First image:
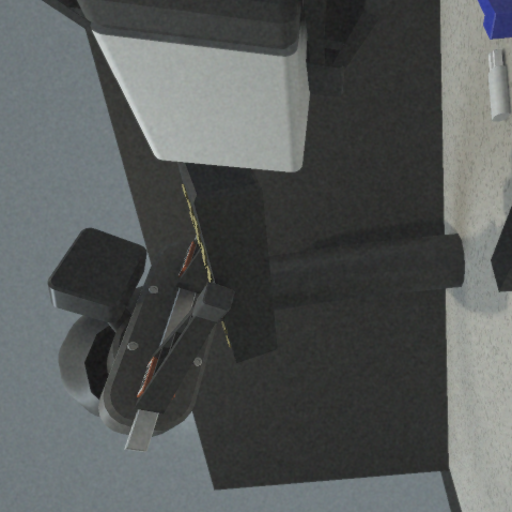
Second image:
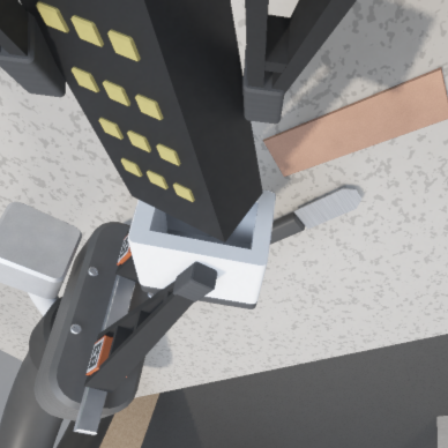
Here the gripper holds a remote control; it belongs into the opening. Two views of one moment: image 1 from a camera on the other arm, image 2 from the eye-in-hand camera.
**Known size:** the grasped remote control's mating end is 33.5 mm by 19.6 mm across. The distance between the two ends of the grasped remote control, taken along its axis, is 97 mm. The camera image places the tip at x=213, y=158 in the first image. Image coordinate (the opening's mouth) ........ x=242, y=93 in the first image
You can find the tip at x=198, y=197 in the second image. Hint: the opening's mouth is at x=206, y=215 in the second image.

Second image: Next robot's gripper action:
Tilt the remote control's back end 14° right, pivoting on its tip. Turn it 26° counterclockwise, as seen from its back end. Move the remote control 2.6 mm right and 12.3 mm farther from the camera. Then push it straight in.

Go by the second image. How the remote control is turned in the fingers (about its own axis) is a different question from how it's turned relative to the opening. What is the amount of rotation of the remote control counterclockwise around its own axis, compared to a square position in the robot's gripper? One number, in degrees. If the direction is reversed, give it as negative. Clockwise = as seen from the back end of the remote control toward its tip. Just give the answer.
-29
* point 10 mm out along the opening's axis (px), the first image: x=248, y=124
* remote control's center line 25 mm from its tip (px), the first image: x=225, y=219
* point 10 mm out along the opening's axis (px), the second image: x=206, y=196
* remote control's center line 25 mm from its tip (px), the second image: x=171, y=126
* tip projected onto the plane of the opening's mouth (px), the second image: x=198, y=244
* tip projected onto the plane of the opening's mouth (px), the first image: x=191, y=89
